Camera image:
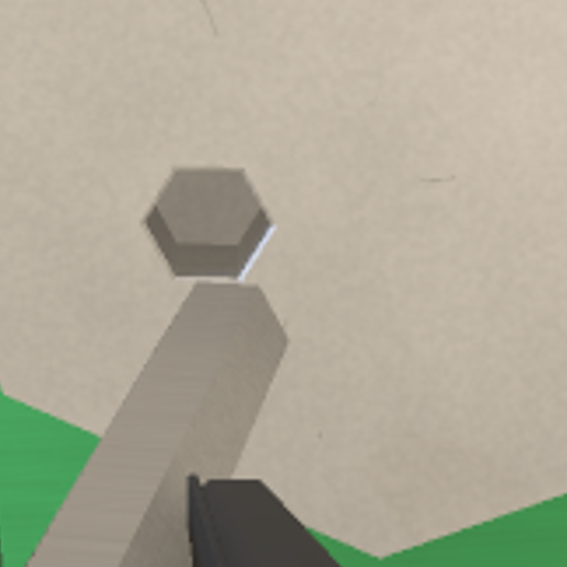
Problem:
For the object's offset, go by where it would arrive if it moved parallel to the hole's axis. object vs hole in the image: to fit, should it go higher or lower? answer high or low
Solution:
high
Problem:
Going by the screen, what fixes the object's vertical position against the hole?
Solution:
Bring it higher
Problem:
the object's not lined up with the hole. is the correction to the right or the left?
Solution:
to the left
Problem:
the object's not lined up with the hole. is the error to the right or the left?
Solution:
to the right
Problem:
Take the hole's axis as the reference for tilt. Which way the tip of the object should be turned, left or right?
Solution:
It should be turned to the left.
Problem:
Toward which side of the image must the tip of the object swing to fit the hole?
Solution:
Left
